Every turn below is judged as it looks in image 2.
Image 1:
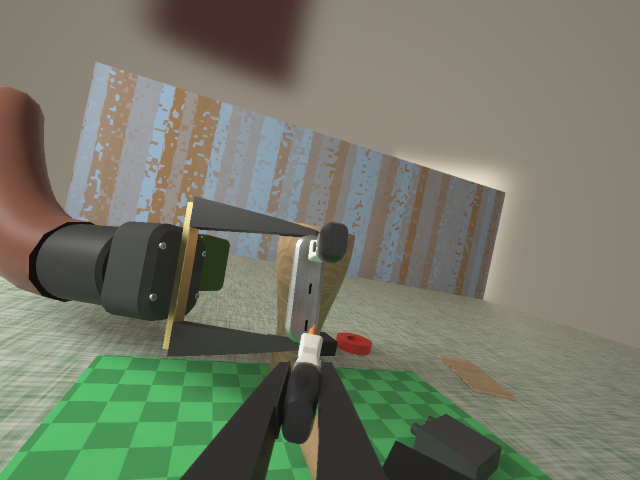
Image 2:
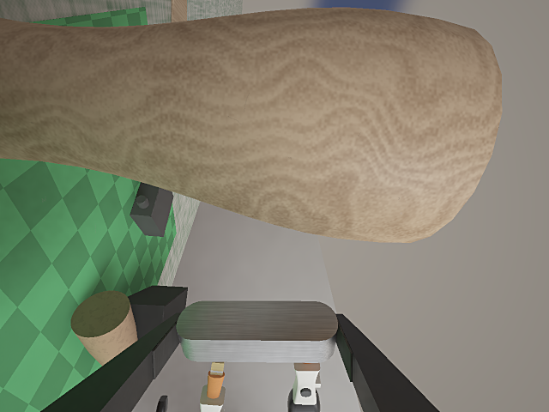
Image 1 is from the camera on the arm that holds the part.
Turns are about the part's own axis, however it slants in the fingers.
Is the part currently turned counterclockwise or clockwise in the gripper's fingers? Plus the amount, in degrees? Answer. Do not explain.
Counterclockwise, 11°
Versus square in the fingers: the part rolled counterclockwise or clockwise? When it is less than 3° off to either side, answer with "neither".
Counterclockwise
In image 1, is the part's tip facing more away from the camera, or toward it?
Away
